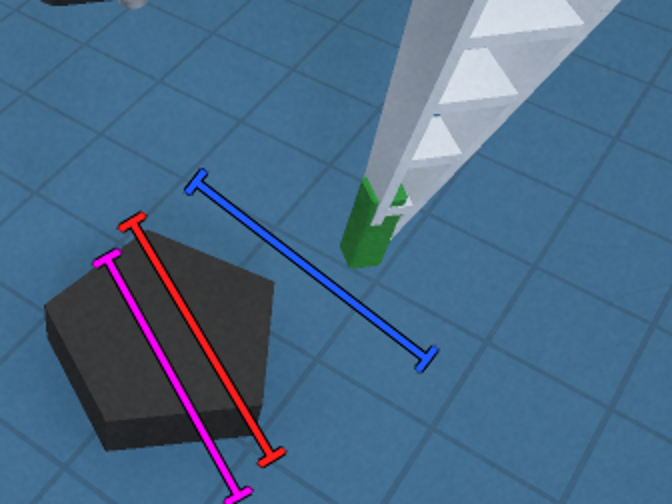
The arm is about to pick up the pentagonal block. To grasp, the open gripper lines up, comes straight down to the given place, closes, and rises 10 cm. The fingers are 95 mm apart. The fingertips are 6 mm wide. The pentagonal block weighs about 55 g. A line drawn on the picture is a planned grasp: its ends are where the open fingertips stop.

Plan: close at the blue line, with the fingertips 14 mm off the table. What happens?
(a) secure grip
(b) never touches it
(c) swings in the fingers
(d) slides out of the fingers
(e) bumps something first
b
